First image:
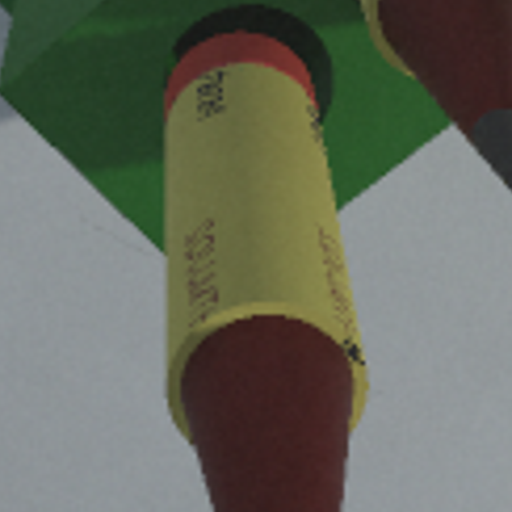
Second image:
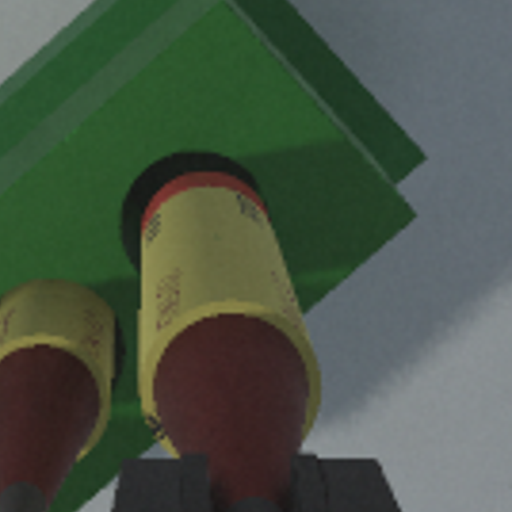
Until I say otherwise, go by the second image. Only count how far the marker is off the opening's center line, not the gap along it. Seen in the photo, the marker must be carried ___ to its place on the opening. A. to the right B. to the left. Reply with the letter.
B
